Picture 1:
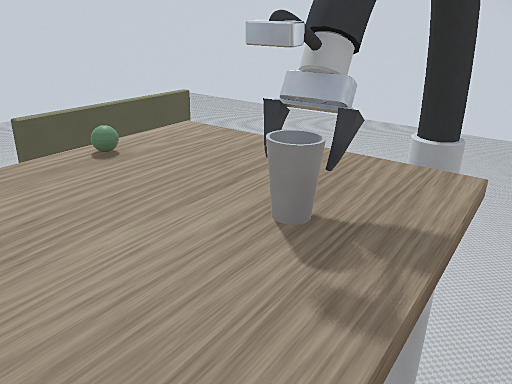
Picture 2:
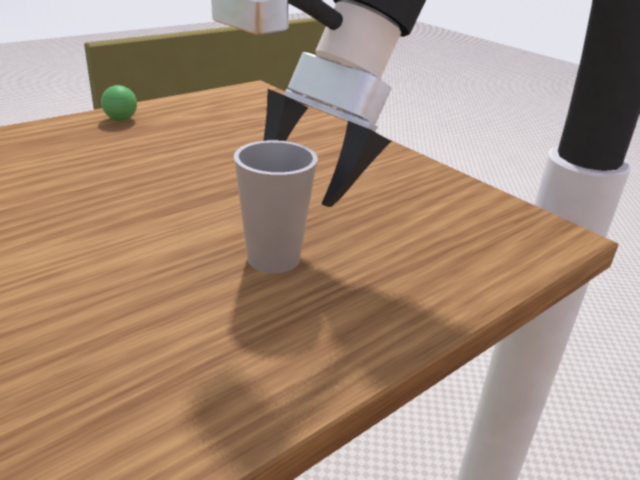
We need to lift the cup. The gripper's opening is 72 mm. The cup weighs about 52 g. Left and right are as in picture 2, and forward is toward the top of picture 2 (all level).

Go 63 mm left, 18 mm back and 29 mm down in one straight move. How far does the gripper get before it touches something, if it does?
About 12 mm
